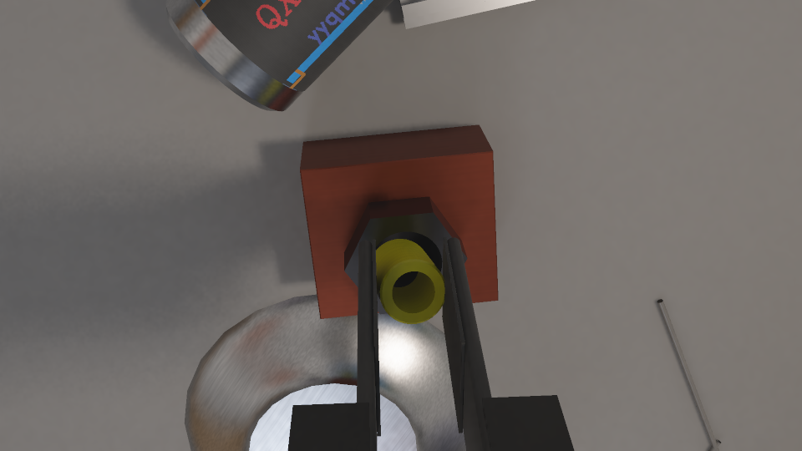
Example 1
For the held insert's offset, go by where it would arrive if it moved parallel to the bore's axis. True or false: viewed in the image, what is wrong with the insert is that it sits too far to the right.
False
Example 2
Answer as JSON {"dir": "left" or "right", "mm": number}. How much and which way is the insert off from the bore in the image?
{"dir": "left", "mm": 1.9}
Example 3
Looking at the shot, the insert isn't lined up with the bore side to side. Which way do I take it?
Right
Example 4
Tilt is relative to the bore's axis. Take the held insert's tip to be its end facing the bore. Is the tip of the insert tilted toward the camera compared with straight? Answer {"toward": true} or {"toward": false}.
{"toward": false}
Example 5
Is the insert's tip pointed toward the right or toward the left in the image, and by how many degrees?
Toward the left, 6°
